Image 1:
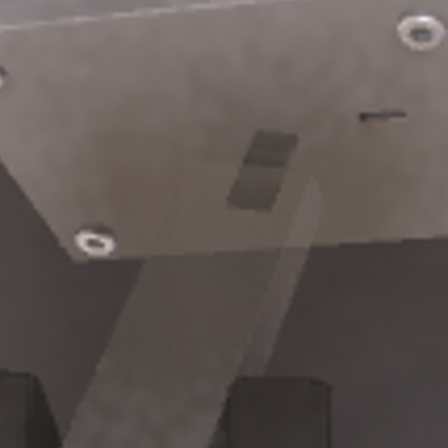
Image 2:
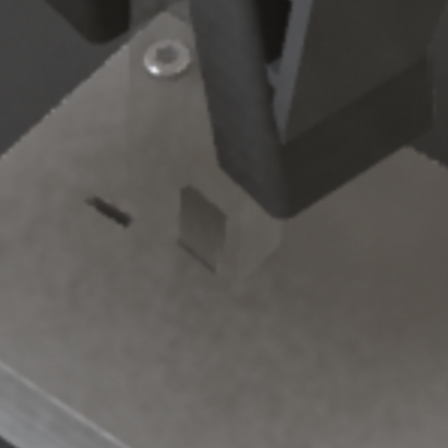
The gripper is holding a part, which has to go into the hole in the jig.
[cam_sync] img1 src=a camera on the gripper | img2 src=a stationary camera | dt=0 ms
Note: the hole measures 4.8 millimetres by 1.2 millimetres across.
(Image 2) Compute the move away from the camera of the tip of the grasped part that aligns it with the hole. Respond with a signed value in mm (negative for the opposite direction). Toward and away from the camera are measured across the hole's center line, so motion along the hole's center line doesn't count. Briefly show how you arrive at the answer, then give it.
Image 2: tip at (200, 256), hole at (110, 210)
Image 1: tip at (277, 134), hole at (381, 116)
Let g be the gap along the axis, d the offset away from image 2's camera, and s the offset to the right in image 2
s ≈ 7.3 mm
In image 2 it looks -5.6 mm out along the axis: 0.65 g + 0.76 d - 0.02 s = -5.6
In image 1 it looks -10.3 mm across the axis (right is positive): 0.92 d - 0.38 s = -10.3
Solving: g = 1.2 mm, d = -8.2 mm
=> +8.2
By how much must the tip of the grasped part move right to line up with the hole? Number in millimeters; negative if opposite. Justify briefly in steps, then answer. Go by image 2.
Tip at (200, 256), hole at (110, 210)
Gap along the axis ≈ 1.2 mm
Pushed straight in, it lands at (201, 265)
Its miss has a component of 80.8 px right
Scale that way ≈ 11.06 px/mm
Offset = 80.8 / 11.06 = 7.3 mm
=> -7.3
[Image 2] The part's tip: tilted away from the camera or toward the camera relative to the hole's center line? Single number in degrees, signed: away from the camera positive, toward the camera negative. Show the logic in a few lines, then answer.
Tip at (200, 256)
20 mm back along its center line: (208, 130)
If it were straight, that would be at (178, 106)
The difference has a component of 26.2 px toward the camera
At about 8.94 px/mm, that's 26.2 / 8.94 = 2.9 mm
Its rear end leans asin(2.9 / 20) = 8° that way, so its tip points away from the camera
=> +8
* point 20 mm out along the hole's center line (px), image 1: (359, 288)
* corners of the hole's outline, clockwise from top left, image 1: (357, 115), (402, 111), (405, 118), (360, 122)
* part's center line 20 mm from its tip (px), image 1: (208, 303)
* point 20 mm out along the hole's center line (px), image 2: (83, 60)
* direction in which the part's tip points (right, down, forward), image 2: [-0.08, 0.61, 0.79]
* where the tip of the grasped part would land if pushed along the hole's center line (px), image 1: (279, 126)
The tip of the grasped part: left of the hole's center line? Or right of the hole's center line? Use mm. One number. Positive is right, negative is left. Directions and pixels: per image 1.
-10.1
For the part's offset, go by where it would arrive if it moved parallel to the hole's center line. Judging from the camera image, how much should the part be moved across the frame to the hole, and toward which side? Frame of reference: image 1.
10.1 mm toward the right
